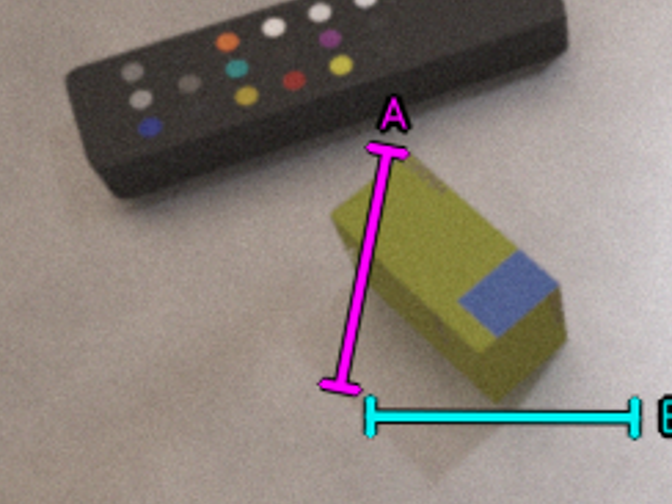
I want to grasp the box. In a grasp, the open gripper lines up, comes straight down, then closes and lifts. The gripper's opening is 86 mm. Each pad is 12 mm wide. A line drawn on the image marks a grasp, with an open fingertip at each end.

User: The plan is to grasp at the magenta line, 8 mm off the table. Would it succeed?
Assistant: No.
